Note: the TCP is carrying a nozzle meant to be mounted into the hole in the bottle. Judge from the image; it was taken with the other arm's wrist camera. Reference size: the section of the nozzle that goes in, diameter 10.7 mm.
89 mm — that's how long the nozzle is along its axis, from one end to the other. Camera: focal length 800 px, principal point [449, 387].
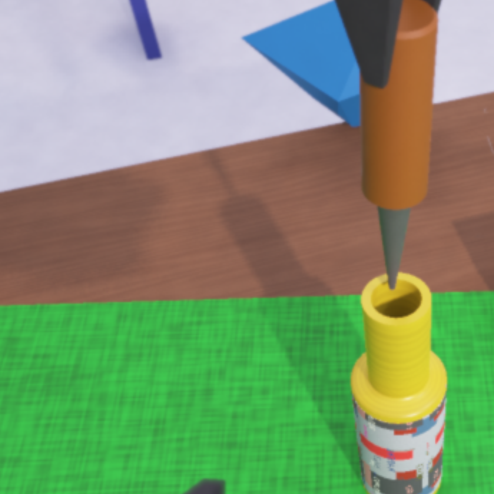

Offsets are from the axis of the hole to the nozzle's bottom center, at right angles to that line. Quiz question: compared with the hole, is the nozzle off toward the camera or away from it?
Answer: Away from it
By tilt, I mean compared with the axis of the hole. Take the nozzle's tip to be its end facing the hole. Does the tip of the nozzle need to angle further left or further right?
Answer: Further right
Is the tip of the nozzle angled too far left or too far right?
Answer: Too far left
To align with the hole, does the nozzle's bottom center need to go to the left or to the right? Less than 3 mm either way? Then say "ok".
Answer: ok
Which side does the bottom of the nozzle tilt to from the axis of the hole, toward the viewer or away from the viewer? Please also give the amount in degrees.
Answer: 1° toward
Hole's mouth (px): [396, 298]
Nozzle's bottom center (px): [392, 287]
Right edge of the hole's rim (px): [422, 297]
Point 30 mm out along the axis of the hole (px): [394, 227]
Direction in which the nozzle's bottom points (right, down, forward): [-0.08, 0.59, 0.80]
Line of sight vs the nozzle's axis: 43°
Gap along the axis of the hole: 2.5 mm
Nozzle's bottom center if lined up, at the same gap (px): [396, 293]
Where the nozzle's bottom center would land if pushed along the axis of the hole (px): [392, 292]
